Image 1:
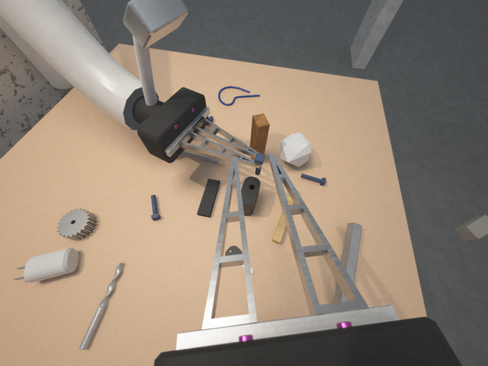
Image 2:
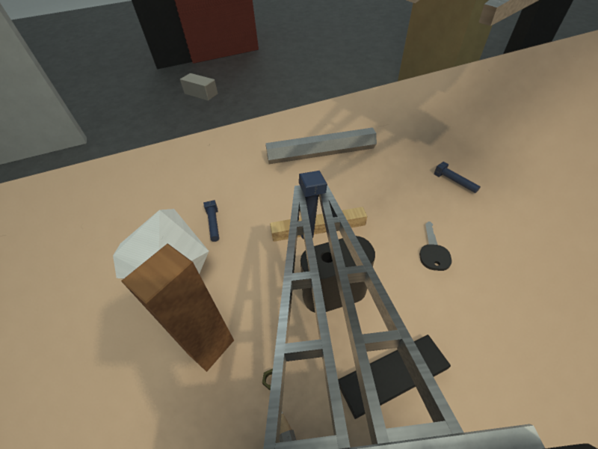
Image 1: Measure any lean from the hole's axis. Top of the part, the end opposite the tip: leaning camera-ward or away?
Camera-ward
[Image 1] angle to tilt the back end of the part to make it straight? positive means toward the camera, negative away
-5°
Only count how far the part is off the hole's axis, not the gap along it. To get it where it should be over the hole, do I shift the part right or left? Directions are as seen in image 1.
left
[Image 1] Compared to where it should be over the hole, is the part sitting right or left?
right
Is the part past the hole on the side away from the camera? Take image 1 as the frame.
Yes
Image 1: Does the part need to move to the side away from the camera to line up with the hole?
No
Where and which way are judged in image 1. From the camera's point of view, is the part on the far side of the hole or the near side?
The far side
